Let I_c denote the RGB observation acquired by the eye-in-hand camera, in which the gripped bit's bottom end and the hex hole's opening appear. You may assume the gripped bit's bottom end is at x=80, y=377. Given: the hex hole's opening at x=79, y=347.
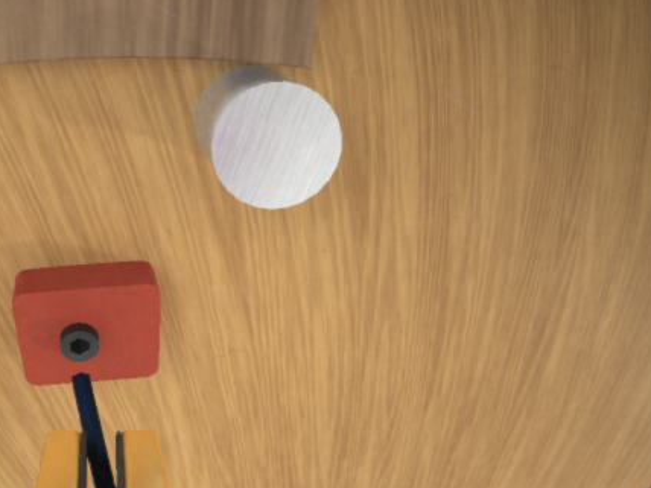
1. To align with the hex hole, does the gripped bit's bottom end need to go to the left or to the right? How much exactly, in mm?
0.2 mm right

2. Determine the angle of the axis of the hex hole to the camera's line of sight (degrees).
39

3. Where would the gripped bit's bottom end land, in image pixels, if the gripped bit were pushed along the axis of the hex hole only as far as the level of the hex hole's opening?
x=79, y=359

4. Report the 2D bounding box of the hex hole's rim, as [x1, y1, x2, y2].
[70, 339, 89, 354]

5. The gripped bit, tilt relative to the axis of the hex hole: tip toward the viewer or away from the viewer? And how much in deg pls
11° toward

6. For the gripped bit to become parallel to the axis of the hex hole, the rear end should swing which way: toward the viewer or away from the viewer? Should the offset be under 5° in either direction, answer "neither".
toward

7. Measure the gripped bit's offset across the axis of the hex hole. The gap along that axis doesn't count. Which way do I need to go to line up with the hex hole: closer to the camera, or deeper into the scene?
Closer to the camera.

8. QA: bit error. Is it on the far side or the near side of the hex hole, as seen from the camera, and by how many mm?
Far side, 4.4 mm

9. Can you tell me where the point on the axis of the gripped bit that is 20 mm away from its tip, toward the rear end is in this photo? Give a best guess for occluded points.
x=94, y=441

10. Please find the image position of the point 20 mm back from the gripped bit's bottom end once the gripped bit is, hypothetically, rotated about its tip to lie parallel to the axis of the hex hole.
x=83, y=433

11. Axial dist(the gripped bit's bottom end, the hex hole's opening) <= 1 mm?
no

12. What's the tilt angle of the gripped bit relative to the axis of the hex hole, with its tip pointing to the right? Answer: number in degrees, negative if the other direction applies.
-8

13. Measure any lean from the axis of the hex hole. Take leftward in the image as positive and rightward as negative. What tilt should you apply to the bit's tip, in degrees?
-8°

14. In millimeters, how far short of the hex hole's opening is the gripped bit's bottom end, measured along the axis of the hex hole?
7.4 mm
